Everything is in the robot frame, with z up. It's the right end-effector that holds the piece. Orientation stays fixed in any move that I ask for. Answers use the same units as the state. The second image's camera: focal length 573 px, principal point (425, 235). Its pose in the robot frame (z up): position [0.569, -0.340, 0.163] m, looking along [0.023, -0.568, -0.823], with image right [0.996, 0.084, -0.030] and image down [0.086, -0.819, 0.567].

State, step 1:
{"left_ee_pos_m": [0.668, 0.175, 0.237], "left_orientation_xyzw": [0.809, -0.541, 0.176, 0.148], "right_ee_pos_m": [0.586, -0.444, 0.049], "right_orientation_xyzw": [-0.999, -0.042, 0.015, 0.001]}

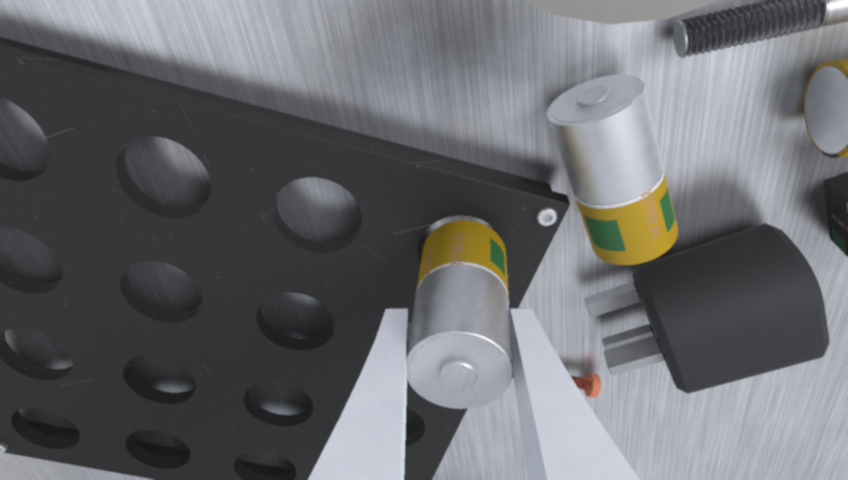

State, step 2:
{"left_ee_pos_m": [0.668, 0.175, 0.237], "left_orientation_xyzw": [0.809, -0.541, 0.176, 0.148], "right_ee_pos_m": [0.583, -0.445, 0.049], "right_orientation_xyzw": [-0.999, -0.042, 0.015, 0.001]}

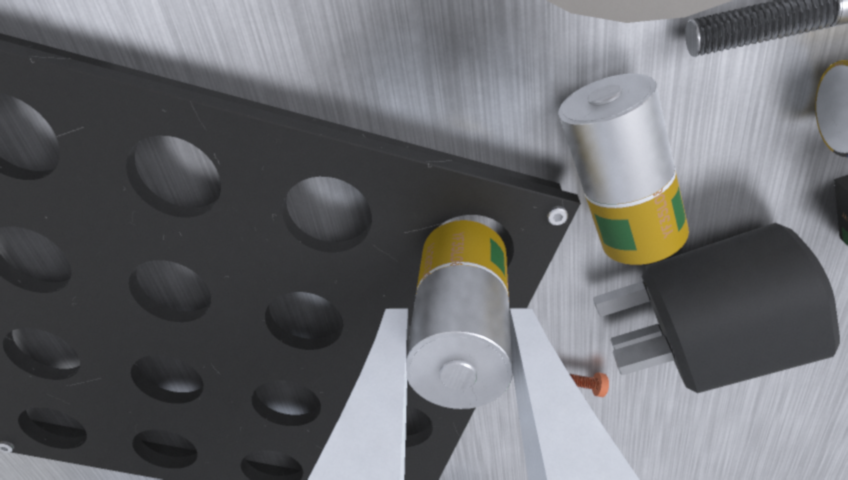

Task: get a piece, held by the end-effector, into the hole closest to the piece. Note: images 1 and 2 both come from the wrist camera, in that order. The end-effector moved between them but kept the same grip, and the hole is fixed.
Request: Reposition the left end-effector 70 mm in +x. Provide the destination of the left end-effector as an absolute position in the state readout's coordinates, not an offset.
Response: [0.738, 0.175, 0.237]
